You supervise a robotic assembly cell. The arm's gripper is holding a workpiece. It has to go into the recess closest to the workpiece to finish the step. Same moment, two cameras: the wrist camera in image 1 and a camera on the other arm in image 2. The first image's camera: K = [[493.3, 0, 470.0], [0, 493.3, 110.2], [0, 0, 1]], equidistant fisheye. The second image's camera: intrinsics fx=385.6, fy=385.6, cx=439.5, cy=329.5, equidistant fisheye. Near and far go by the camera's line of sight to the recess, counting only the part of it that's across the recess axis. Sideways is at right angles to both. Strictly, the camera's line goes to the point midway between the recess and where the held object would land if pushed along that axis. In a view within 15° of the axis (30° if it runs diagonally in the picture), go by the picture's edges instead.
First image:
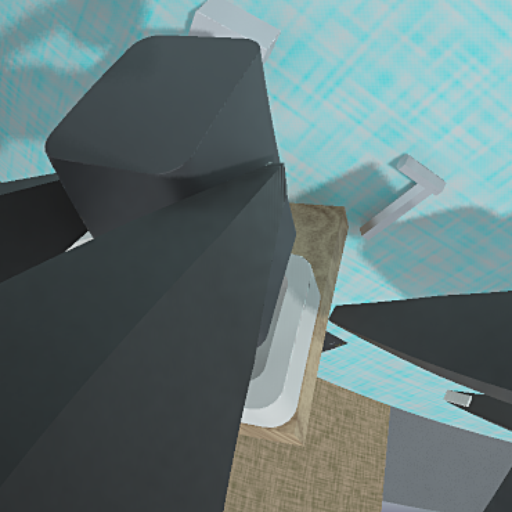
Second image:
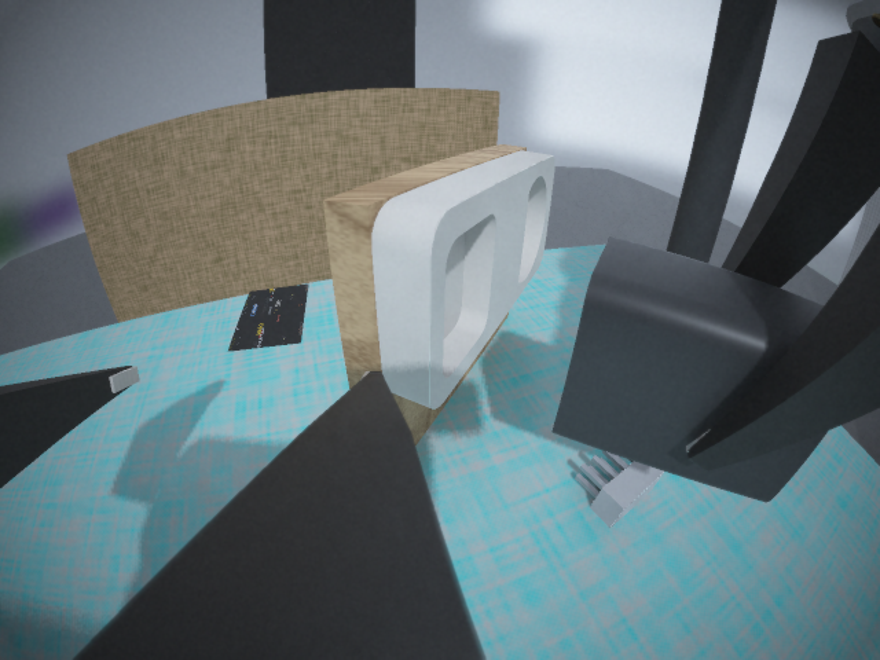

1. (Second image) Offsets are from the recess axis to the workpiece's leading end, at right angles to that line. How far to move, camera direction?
17.2 mm away from the camera.

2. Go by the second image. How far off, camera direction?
17.2 mm too close to the camera.

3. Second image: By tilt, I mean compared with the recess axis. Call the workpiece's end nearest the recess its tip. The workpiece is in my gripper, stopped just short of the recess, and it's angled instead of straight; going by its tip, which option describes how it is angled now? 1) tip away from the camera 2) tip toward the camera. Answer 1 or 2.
1

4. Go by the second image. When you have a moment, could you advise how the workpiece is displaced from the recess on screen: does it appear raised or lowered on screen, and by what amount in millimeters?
Lowered, 2.0 mm

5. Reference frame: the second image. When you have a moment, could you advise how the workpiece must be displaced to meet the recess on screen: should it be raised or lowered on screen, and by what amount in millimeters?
Raised, 2.0 mm

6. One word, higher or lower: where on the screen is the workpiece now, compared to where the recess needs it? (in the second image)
lower
